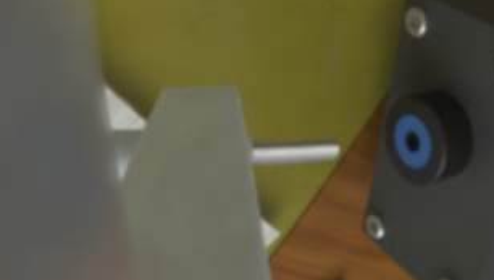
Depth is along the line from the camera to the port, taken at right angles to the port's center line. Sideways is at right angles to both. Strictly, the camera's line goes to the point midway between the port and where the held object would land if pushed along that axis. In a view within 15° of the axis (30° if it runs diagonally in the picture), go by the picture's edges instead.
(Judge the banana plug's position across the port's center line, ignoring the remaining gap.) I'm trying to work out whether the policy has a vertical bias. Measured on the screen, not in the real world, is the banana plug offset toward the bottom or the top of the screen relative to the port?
Top
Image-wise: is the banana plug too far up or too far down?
Too far up
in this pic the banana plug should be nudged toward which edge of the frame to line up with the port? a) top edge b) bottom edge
b
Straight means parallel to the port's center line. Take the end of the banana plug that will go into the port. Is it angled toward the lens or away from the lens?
Away from the lens
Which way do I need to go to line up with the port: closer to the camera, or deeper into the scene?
Deeper into the scene.
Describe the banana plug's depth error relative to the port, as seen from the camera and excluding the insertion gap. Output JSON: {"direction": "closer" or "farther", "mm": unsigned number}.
{"direction": "closer", "mm": 2.8}
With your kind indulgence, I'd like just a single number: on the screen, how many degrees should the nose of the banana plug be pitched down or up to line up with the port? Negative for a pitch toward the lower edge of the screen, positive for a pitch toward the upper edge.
+7°
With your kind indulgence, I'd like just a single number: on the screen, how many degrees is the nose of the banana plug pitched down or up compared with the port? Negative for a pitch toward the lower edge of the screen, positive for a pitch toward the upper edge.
-7°
